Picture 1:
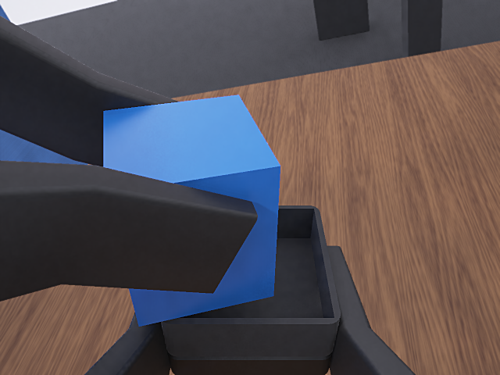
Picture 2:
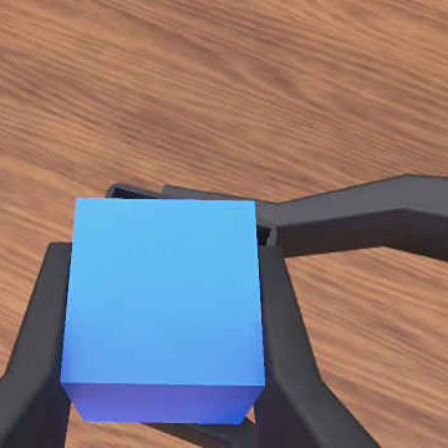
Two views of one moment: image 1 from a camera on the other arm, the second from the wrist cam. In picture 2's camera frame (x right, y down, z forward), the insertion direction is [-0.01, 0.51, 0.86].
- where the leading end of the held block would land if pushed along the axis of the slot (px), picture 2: (163, 344)
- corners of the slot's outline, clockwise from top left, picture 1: (185, 208), (314, 208), (334, 318), (165, 318)
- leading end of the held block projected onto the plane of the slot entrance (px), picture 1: (197, 262)
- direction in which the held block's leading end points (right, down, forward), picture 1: [0.00, 0.80, 0.61]
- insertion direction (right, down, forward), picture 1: [0.00, 0.80, 0.61]
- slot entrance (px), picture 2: (169, 282)

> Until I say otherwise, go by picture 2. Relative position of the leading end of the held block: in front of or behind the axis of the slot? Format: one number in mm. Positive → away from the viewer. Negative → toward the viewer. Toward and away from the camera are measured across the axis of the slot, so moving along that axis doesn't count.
-13.8

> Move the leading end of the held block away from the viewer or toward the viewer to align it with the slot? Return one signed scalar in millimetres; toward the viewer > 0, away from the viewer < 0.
-13.8

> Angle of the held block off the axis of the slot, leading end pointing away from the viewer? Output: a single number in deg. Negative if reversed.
0
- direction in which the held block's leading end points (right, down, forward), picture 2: [-0.01, 0.51, 0.86]
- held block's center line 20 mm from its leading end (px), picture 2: (163, 316)
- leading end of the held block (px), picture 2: (163, 343)
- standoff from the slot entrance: 0.4 mm

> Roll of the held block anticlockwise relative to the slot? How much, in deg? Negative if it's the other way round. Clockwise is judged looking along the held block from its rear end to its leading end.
+15

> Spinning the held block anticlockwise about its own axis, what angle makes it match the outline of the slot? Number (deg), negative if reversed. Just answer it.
-15
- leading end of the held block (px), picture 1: (197, 261)
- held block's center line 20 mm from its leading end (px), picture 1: (190, 201)

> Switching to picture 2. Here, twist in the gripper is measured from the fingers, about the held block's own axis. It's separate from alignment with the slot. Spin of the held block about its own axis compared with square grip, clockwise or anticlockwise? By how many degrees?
0 degrees
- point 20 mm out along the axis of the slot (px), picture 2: (171, 247)
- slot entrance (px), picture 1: (250, 255)
